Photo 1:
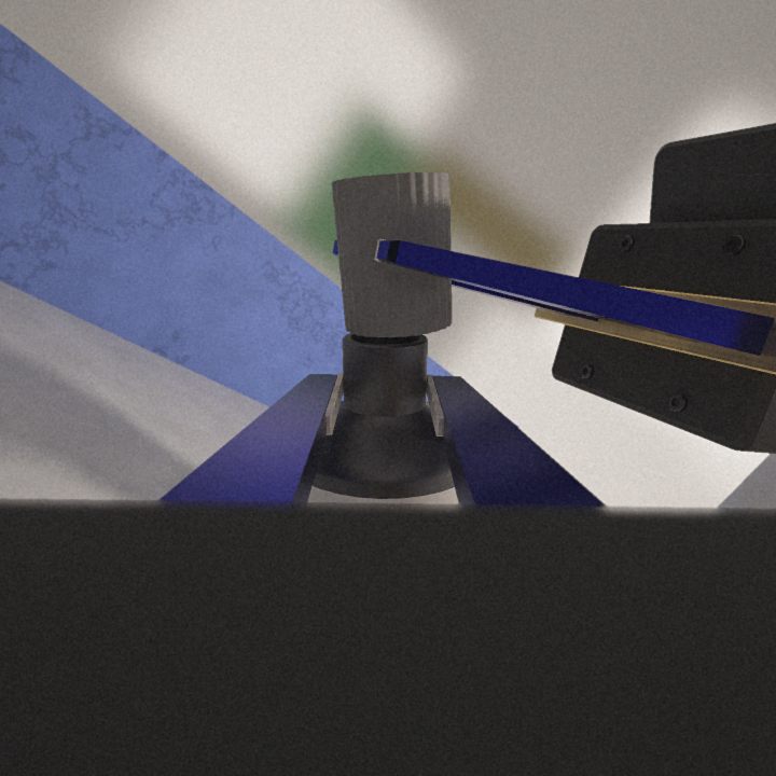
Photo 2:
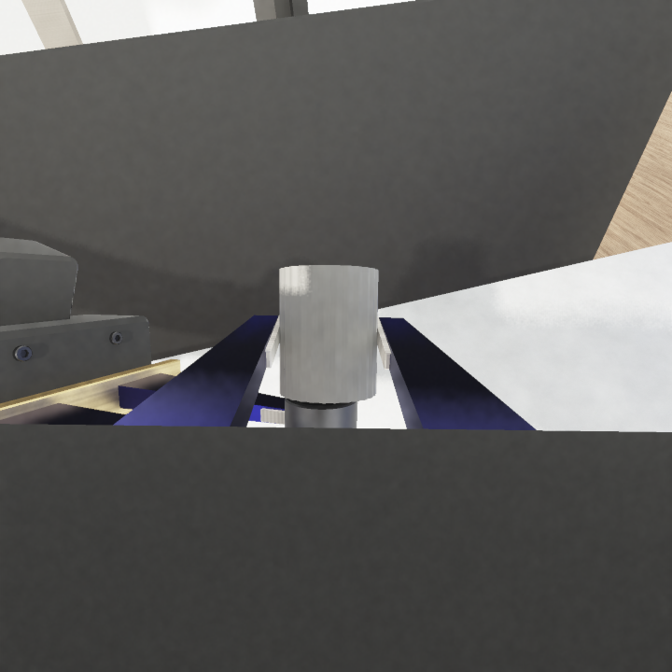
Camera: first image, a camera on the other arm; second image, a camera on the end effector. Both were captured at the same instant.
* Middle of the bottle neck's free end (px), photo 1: (385, 336)
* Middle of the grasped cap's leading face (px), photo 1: (398, 324)
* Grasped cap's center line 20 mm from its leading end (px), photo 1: (393, 236)
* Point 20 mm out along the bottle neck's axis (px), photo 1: (385, 247)
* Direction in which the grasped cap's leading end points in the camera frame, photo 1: [0.06, 0.94, 0.34]
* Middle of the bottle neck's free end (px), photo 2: (321, 396)
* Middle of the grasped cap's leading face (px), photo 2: (328, 392)
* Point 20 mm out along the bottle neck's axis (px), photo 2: (322, 323)
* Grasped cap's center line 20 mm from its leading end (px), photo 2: (328, 316)
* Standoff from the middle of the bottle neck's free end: 2.3 mm
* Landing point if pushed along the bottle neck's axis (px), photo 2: (327, 401)
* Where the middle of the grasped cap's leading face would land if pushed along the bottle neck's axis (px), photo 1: (398, 334)

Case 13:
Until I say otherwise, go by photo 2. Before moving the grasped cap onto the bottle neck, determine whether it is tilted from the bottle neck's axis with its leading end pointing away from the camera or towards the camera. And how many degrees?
5 degrees towards

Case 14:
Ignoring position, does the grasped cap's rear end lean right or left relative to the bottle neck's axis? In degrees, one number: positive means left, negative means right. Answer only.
0

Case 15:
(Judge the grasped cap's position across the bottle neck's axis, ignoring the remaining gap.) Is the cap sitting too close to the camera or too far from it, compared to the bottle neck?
Too close

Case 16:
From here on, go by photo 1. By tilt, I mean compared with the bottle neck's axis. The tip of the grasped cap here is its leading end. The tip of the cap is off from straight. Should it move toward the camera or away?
toward

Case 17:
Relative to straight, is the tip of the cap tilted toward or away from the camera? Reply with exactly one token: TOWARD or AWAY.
AWAY
